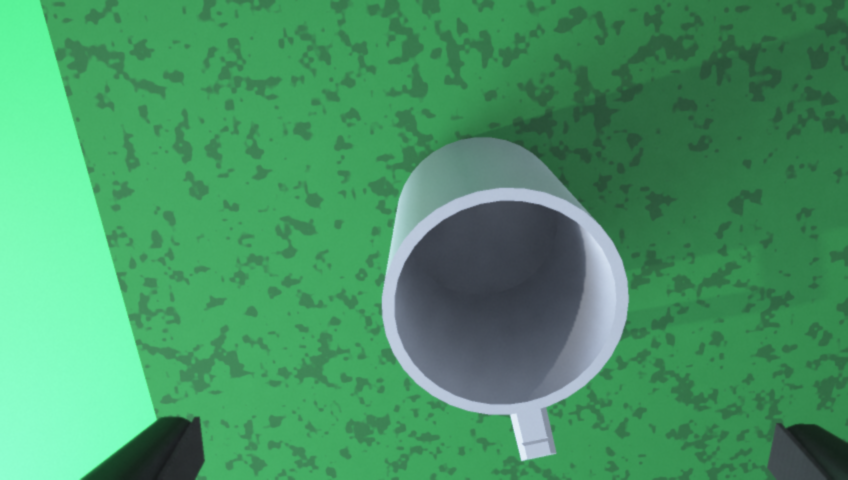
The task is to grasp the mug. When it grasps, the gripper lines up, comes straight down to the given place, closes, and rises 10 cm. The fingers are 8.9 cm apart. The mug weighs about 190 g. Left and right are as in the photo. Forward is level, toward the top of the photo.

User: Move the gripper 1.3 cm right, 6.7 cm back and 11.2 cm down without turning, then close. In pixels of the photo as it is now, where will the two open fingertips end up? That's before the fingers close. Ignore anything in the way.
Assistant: (364, 409) and (614, 412)

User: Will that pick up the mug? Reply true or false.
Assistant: true

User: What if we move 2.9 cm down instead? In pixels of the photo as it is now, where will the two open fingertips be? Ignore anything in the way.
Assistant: (251, 351) and (696, 356)

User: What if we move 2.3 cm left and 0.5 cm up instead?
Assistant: (41, 456) and (635, 463)

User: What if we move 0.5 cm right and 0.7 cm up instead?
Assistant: (219, 469) and (830, 476)
